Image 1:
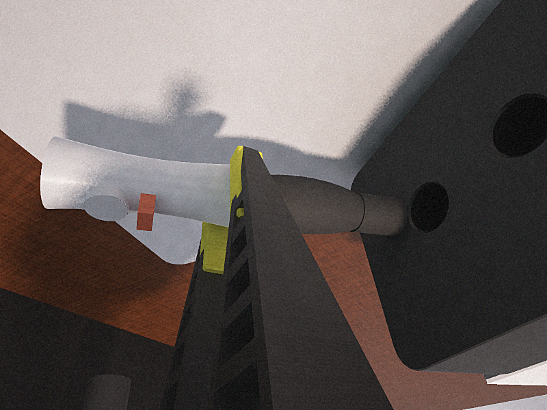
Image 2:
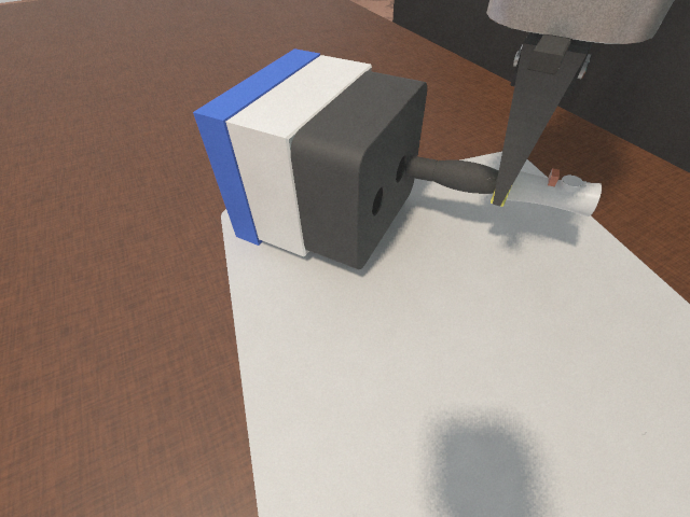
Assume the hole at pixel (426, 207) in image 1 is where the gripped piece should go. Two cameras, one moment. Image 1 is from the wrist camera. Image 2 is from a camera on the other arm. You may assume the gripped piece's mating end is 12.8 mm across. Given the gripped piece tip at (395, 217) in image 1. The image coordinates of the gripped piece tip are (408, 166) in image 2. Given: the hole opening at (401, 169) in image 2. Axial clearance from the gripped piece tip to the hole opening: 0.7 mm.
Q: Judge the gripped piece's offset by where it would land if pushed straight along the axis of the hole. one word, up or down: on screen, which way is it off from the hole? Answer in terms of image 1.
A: down
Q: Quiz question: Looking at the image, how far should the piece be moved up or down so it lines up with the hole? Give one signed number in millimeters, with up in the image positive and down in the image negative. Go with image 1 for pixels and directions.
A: +5.5 mm
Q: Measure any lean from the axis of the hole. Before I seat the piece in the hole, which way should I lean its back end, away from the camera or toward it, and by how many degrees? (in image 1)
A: Toward the camera, by 3 degrees.
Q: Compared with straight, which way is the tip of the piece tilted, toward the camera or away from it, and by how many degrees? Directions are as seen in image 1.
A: Toward the camera, 3°
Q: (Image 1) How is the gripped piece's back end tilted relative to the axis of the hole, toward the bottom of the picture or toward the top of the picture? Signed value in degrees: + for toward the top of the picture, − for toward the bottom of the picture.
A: -5
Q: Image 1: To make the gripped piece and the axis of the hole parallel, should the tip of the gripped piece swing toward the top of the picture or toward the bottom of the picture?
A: down
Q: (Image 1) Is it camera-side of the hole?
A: No.
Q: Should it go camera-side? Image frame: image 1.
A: Yes.
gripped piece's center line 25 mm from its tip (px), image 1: (328, 208)
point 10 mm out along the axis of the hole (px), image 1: (401, 200)
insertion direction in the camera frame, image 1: [0.91, 0.20, 0.36]
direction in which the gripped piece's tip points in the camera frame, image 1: [0.94, 0.12, 0.31]
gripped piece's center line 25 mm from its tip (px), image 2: (450, 173)
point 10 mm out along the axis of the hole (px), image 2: (417, 173)
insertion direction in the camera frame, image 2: [-0.89, -0.34, 0.31]
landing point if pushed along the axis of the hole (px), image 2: (407, 165)
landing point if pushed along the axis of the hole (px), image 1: (397, 217)
